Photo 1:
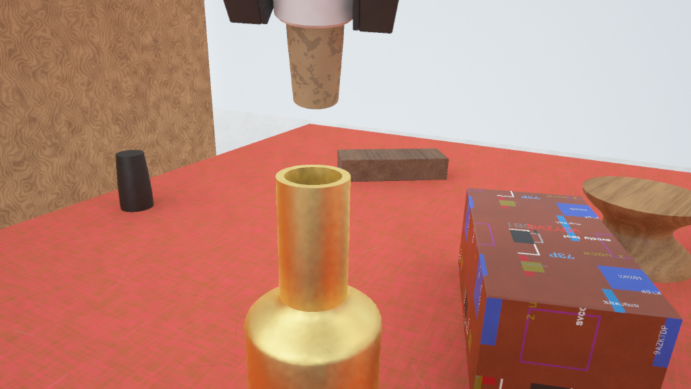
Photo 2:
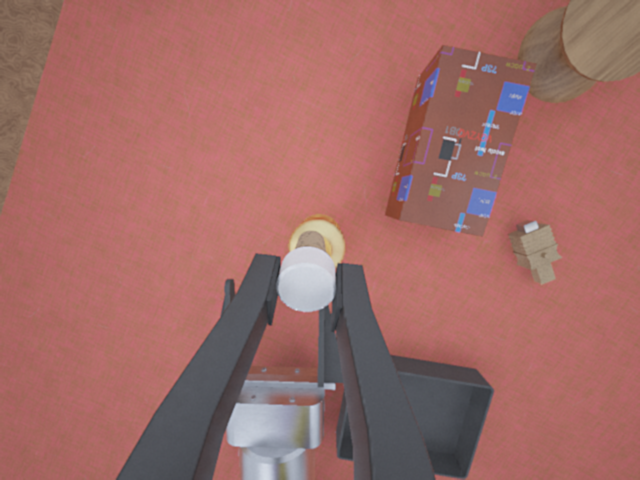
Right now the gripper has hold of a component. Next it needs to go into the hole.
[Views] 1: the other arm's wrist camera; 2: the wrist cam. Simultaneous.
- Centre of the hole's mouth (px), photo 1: [313, 175]
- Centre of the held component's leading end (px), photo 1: [315, 99]
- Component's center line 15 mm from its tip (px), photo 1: [315, 52]
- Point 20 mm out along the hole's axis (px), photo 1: [313, 107]
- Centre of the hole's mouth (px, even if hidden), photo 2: [313, 263]
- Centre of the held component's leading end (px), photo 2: [311, 242]
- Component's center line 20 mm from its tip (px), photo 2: [309, 262]
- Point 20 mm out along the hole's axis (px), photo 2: [311, 273]
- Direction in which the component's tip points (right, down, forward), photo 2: [0.02, -0.44, 0.90]
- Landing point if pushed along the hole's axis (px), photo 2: [313, 236]
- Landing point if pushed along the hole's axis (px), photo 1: [315, 159]
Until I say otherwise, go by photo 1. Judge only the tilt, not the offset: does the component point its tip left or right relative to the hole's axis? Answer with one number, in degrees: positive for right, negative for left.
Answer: 0
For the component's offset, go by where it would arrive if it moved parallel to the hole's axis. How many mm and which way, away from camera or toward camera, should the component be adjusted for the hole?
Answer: 17 mm toward the camera.
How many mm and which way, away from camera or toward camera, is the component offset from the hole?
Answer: 17 mm away from the camera.
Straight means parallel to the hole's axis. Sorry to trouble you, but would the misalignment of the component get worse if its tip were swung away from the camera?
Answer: Yes
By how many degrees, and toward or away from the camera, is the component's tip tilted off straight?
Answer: 17 degrees, away from the camera.
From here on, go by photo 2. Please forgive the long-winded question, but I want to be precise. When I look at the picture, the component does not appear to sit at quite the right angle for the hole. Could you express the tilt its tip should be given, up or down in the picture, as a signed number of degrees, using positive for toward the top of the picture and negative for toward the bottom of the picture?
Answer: -17°
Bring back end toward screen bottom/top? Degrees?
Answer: Toward screen top, 17°
